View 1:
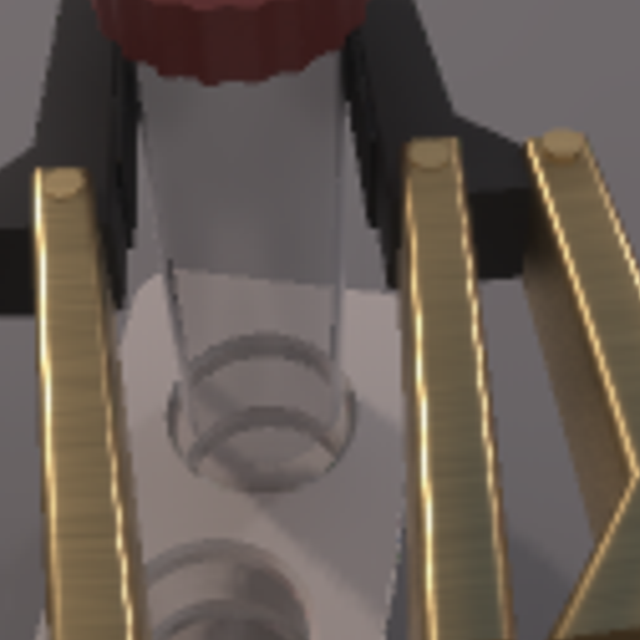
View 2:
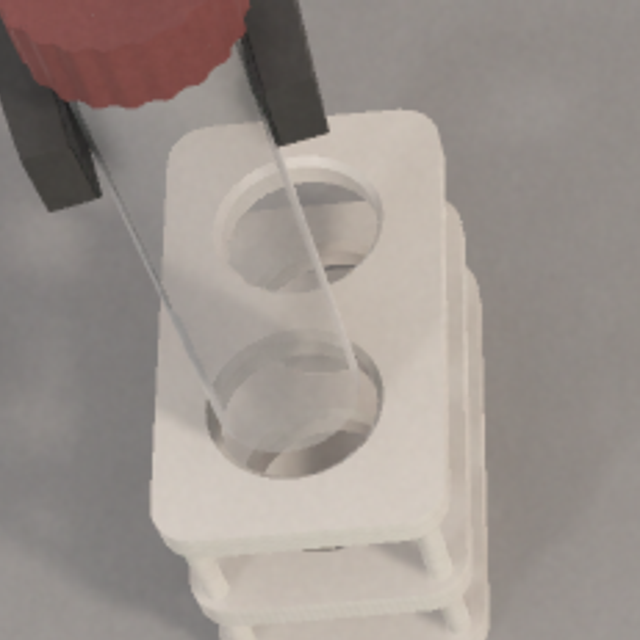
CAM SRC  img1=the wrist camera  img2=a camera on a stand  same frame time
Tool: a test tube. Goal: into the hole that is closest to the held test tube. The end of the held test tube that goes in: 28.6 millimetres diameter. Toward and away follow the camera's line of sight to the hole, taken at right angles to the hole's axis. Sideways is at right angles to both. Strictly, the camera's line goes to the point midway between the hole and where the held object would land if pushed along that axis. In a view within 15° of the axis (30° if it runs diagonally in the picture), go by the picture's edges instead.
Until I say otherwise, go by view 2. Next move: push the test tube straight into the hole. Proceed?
Yes. It's lined up and straight, so slide it straight in.
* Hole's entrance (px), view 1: [261, 412]
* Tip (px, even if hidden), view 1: [262, 398]
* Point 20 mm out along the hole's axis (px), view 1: [257, 353]
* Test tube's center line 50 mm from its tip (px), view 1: [250, 227]
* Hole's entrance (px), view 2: [294, 403]
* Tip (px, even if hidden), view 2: [288, 392]
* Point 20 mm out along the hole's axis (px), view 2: [269, 341]
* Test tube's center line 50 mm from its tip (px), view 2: [219, 226]
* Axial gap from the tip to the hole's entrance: 0.42 cm
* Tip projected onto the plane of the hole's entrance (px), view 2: [293, 405]
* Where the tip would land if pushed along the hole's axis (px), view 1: [263, 410]
